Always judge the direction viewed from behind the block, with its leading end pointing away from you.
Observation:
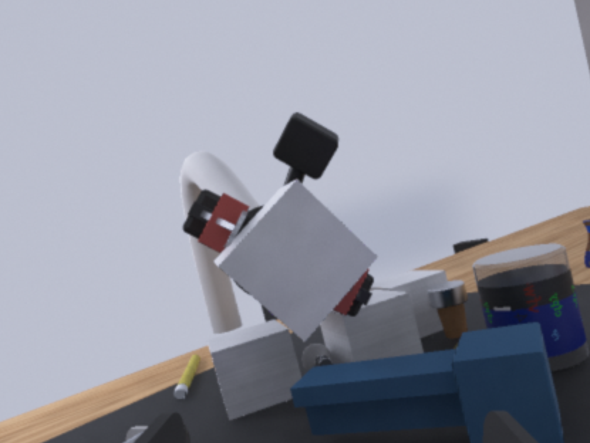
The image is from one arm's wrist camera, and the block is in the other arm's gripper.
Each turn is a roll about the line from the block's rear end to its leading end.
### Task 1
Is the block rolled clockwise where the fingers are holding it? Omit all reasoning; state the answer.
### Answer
no
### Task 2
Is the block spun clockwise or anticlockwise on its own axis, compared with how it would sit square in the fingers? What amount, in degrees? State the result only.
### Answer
anticlockwise, 15°
